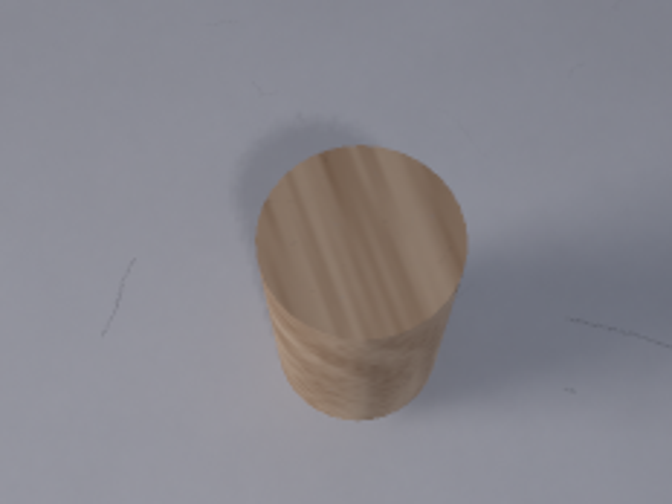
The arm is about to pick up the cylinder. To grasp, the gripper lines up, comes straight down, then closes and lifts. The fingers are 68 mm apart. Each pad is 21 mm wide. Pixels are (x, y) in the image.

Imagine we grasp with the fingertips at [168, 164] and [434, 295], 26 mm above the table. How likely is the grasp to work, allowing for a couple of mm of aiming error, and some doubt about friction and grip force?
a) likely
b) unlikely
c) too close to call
b
